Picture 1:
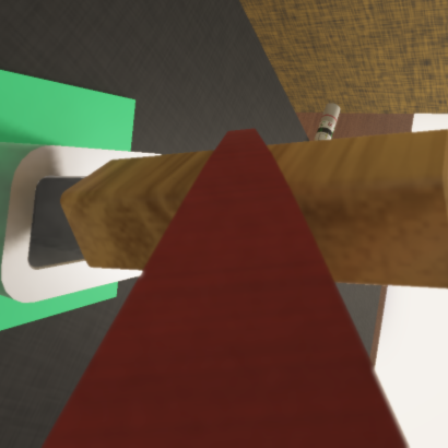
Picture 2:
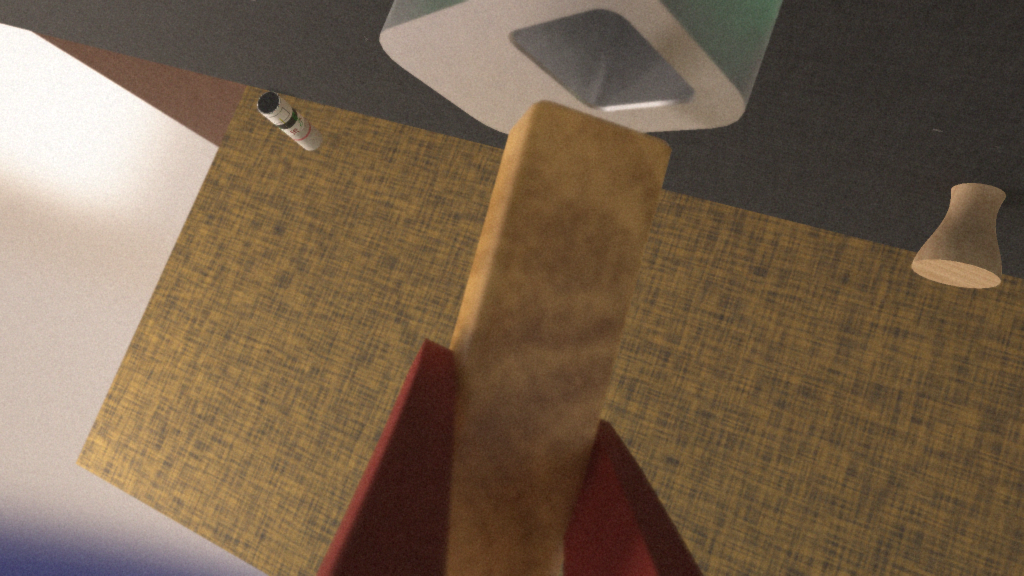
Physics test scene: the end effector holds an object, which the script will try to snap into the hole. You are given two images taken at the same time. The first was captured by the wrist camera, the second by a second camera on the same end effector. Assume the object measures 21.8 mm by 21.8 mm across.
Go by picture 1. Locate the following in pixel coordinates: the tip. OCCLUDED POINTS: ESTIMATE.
(101, 211)
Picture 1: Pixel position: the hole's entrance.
(70, 219)
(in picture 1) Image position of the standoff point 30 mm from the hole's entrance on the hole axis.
(155, 235)
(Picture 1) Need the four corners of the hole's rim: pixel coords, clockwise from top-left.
(38, 177), (106, 178), (98, 256), (27, 269)
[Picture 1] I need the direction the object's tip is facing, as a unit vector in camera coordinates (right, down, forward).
[-0.88, 0.11, 0.47]
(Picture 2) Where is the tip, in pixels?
(586, 136)
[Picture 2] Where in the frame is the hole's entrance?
(600, 67)
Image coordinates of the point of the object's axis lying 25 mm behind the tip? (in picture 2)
(544, 288)
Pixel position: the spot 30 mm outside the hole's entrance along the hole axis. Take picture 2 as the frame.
(533, 245)
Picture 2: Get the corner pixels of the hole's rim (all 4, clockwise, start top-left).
(504, 35), (611, 7), (700, 99), (592, 110)
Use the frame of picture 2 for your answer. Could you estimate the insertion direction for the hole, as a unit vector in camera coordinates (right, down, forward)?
[0.35, -0.93, 0.12]
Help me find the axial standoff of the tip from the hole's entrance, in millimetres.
10
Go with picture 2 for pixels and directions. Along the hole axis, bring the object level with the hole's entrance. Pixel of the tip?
(607, 80)
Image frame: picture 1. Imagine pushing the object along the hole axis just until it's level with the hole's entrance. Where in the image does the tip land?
(75, 207)
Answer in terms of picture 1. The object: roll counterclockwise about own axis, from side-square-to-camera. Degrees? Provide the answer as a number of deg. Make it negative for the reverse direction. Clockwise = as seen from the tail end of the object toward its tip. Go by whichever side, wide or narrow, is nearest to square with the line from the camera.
31.1
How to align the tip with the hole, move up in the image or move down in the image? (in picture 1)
down
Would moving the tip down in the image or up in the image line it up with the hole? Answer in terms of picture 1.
down
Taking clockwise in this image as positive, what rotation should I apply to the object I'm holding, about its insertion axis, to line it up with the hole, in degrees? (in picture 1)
+28.9°
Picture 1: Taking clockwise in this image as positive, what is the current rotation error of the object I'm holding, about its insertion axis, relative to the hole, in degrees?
-28.9°
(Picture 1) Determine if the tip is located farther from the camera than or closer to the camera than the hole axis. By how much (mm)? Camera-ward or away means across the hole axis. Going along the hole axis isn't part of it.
1 mm farther
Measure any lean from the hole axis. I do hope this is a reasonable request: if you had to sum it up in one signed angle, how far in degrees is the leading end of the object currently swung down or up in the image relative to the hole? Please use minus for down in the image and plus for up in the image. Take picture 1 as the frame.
-7.1°
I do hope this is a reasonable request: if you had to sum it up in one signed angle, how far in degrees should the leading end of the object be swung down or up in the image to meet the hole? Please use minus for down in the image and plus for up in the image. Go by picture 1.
+7.1°
